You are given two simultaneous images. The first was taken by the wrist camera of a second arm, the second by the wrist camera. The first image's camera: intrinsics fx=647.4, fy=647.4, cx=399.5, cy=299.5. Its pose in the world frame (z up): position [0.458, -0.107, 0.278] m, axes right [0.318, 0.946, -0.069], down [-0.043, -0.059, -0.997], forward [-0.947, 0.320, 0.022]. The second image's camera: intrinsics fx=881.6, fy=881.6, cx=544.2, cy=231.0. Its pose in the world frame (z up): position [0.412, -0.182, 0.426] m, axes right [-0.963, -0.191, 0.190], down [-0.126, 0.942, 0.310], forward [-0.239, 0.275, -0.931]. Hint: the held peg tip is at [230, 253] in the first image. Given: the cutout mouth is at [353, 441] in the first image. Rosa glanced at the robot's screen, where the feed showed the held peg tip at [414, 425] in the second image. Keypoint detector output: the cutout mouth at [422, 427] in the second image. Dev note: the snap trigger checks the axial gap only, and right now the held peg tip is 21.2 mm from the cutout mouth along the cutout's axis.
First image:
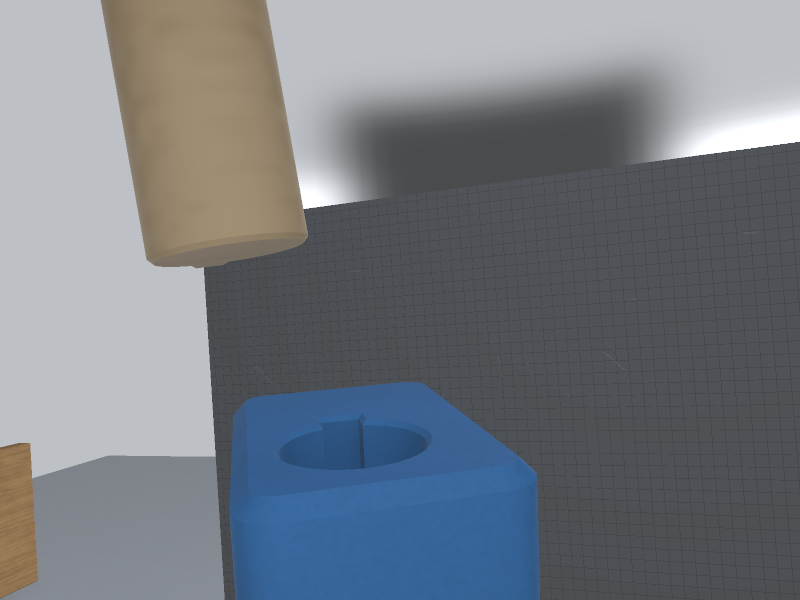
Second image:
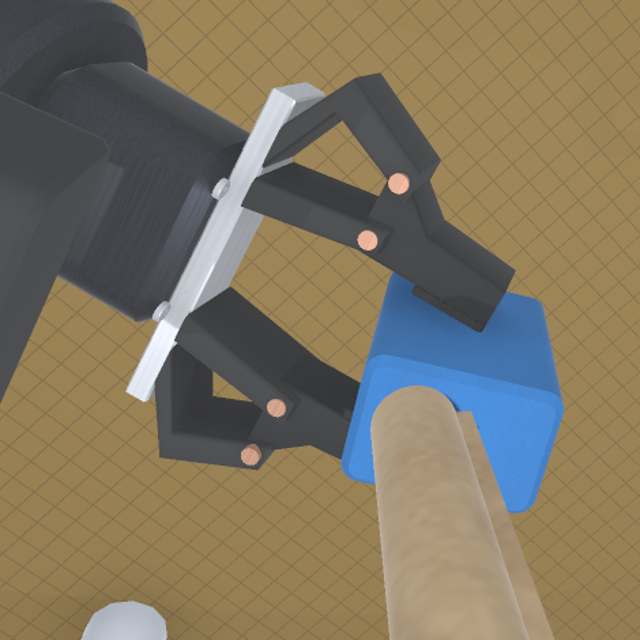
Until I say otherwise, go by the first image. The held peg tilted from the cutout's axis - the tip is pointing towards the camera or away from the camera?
towards
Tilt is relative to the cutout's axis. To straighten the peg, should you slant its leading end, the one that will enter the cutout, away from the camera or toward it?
away
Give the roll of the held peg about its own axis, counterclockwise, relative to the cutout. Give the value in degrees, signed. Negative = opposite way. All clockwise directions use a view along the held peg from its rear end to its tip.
15
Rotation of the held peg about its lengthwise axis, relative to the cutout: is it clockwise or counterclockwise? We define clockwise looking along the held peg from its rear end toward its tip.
counterclockwise
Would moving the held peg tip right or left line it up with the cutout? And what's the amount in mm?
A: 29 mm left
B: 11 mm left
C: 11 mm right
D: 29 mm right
C
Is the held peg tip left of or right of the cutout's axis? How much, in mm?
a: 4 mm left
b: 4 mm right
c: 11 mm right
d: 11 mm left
d
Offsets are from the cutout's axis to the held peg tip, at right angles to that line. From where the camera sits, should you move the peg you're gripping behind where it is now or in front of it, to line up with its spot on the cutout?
Behind
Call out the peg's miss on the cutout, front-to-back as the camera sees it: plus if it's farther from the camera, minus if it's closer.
-4 mm
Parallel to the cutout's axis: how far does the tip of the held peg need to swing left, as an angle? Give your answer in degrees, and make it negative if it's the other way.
7
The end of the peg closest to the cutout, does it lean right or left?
It leans right.
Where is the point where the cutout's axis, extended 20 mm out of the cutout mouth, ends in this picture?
[343, 259]
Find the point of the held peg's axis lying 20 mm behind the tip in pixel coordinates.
[195, 52]
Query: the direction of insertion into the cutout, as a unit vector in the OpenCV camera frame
[0.04, 0.99, 0.10]
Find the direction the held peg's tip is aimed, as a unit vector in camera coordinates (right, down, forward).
[0.18, 0.98, 0.00]
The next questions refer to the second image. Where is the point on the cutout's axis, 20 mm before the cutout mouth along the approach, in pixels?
[416, 480]
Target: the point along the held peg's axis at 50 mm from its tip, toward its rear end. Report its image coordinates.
[448, 592]
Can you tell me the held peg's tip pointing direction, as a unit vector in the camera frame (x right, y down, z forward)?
[-0.23, -0.21, 0.95]
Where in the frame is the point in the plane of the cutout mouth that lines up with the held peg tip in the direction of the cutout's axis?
[421, 373]
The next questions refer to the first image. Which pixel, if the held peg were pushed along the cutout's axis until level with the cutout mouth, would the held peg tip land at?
[245, 464]
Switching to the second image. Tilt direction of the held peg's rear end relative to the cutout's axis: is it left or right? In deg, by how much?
right, 8 degrees
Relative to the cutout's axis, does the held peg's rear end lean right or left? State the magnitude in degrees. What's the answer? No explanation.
right, 8 degrees
